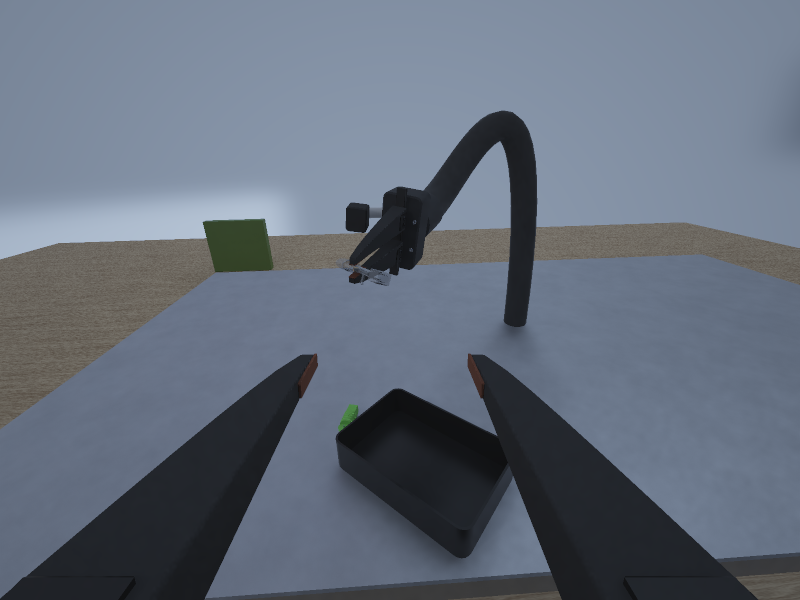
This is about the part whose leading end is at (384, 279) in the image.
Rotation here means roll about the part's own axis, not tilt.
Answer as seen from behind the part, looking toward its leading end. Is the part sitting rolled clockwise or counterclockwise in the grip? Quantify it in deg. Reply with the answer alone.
Counterclockwise, 22 degrees
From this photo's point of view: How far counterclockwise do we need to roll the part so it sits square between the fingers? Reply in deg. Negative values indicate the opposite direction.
22
